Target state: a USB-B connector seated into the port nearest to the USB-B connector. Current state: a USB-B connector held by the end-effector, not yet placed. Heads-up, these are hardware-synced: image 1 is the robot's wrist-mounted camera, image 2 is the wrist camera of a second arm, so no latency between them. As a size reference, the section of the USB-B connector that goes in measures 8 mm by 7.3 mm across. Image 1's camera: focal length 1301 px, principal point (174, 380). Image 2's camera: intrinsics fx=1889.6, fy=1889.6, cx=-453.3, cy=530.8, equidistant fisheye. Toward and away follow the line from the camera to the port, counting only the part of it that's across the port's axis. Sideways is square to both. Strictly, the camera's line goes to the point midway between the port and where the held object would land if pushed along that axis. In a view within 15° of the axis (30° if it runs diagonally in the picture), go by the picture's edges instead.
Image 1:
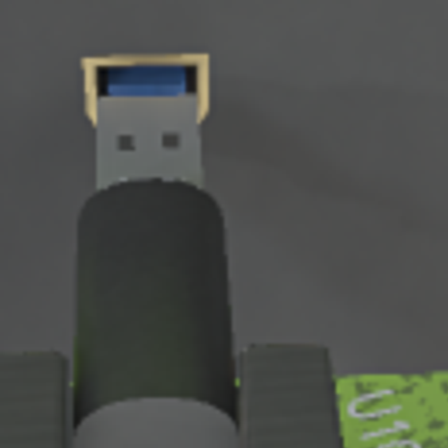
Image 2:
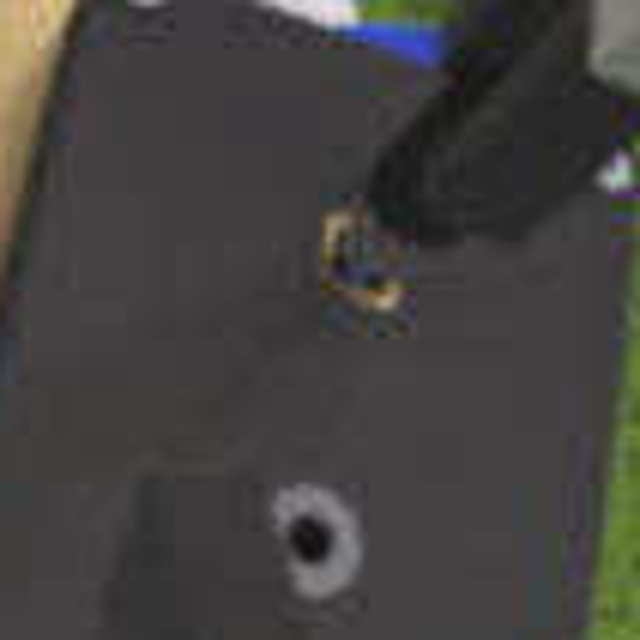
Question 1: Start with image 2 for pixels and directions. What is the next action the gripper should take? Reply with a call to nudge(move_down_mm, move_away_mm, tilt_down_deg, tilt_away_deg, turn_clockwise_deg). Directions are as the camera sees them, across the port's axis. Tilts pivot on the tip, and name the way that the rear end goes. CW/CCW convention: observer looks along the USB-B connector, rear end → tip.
nudge(0.1, 0.1, 0, 0, 0)
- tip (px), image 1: (148, 129)
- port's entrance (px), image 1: (147, 101)
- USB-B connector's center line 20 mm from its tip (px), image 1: (153, 312)
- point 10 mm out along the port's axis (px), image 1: (149, 184)
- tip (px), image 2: (372, 246)
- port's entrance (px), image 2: (362, 258)
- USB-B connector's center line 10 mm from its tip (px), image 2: (407, 209)
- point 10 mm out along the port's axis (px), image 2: (397, 222)
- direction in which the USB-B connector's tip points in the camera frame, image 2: [-0.02, 0.27, 0.96]
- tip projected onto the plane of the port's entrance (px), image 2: (361, 257)
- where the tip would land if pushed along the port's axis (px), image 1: (147, 103)
